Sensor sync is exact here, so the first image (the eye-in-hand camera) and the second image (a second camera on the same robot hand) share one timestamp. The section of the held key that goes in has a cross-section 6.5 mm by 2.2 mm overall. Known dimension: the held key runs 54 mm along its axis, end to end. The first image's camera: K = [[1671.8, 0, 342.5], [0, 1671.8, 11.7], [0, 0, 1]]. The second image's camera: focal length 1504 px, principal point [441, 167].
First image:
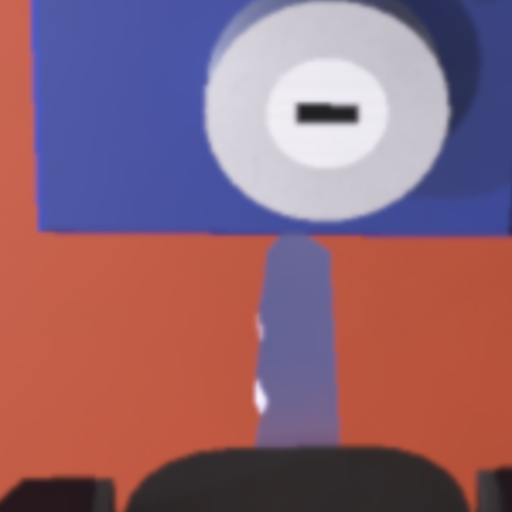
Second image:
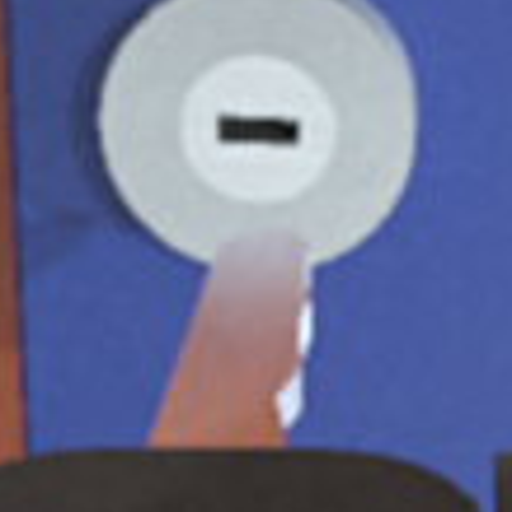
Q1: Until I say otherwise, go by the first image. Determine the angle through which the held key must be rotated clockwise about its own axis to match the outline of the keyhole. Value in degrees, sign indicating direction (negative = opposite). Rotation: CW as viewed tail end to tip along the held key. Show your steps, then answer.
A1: Across its tip, its midline runs from [282, 244] to [303, 243]
Matched to the keyhole, that would run from [282, 243] to [303, 244]
So it's rolled about 2° anticlockwise
=> 2
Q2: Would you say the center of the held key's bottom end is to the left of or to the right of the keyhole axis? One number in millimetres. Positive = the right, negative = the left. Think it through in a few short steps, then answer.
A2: Tip at [293, 244], keyhole at [327, 113]
Gap along the axis ≈ 25.3 mm
Pushed straight in, it lands at [288, 120]
Its miss has a component of 39.4 px to the left
Scale that way ≈ 9.65 px/mm
Offset = 39.4 / 9.65 = 4.1 mm
=> -4.1
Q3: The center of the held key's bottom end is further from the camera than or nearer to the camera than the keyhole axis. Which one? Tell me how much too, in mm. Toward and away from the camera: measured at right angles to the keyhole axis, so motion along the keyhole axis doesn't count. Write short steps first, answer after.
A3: The first image: tip at [293, 244], keyhole at [327, 113]
The second image: tip at [276, 244], keyhole at [258, 130]
Let g be the gap along the axis, d the offset away from the first image's camera, and s the offset to the right in the first image
s ≈ -4.1 mm
In the first image it looks 11.3 mm out along the axis: 0.43 g + 0.9 d + 0.02 s = 11.3
In the second image it looks 6.6 mm out along the axis: 0.34 g - 0.87 d + 0.36 s = 6.6
Solving: g = 25.2 mm, d = 0.6 mm
=> 0.6 mm further
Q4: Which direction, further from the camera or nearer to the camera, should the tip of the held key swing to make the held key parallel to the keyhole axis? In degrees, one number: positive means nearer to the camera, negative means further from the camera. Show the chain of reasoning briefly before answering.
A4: Tip at [293, 244]
30 mm back along its center line: [296, 462]
If it were straight, that would be at [301, 451]
The difference has a component of 11.2 px further from the camera
At about 11.27 px/mm, that's 11.2 / 11.27 = 1.0 mm
Its tail end leans asin(1.0 / 30) = 2° that way, so its tip points nearer to the camera
=> -2
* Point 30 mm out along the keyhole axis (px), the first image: [340, 263]
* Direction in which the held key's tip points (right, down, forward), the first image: [-0.03, -0.41, 0.91]
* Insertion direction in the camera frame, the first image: [-0.05, -0.38, 0.93]
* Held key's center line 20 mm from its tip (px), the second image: [241, 380]
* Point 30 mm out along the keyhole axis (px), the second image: [203, 282]
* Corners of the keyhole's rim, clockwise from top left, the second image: [216, 113], [300, 118], [299, 146], [216, 142]
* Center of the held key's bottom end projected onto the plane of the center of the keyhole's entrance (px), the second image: [308, 122]
